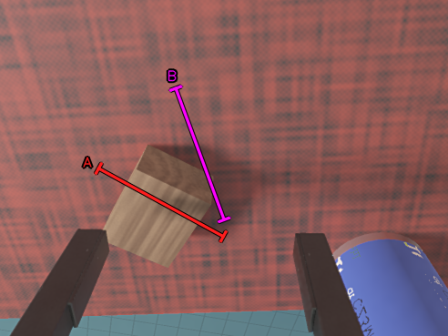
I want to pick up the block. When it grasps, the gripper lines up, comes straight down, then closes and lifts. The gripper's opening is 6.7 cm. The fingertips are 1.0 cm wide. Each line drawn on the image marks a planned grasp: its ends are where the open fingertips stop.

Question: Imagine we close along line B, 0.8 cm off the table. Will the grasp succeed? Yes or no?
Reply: No
